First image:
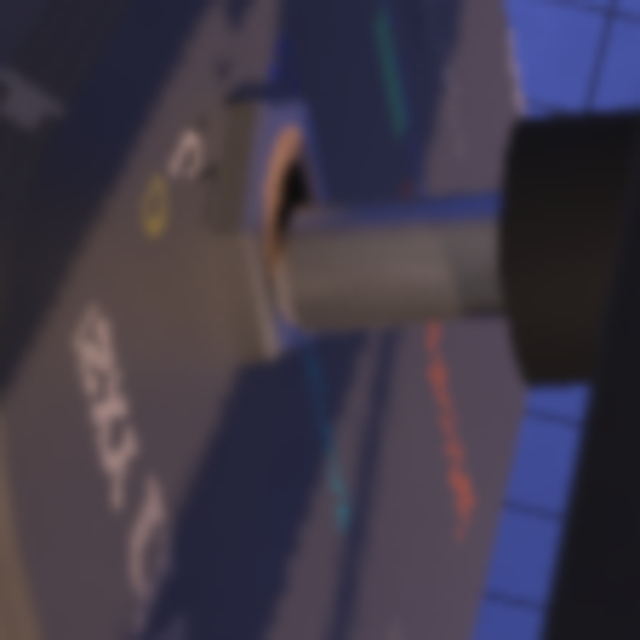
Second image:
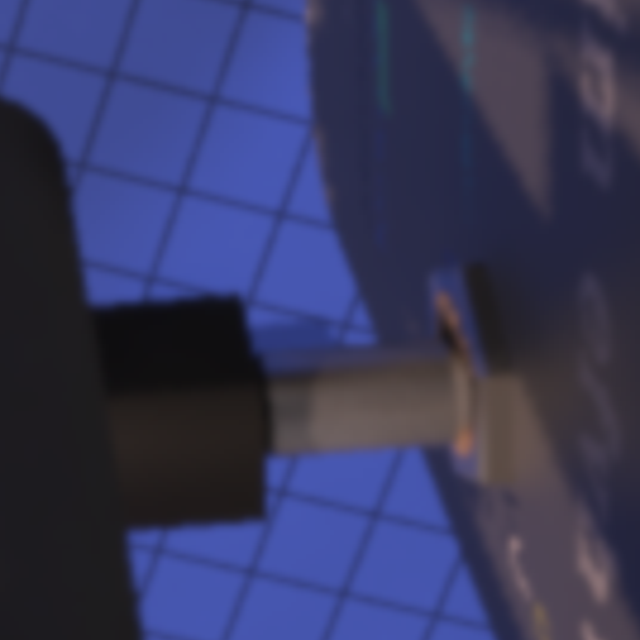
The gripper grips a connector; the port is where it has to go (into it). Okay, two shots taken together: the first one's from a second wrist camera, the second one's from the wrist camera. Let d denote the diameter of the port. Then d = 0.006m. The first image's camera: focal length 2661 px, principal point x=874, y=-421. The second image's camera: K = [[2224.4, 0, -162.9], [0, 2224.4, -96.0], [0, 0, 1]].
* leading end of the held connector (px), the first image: x=286, y=271
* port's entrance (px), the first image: x=293, y=224
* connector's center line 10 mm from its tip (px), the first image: x=506, y=253
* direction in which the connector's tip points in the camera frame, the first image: [-0.99, 0.09, 0.06]
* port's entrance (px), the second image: x=453, y=373
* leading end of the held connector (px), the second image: x=462, y=389
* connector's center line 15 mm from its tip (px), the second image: x=173, y=412
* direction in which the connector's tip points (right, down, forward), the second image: [0.99, -0.09, -0.06]
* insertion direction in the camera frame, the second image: [0.99, -0.09, -0.06]
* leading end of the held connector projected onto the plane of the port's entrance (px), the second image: x=465, y=389
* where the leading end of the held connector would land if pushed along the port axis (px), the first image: x=282, y=271
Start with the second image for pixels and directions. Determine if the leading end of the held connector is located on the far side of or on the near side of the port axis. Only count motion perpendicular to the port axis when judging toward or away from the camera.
near side
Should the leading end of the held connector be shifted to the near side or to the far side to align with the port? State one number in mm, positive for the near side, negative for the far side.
-2.6
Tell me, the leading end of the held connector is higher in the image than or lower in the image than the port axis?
lower
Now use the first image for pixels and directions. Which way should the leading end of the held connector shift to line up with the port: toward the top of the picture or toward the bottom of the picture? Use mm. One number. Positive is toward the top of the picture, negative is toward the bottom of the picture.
2.0
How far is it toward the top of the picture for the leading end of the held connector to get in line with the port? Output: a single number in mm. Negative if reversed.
2.0
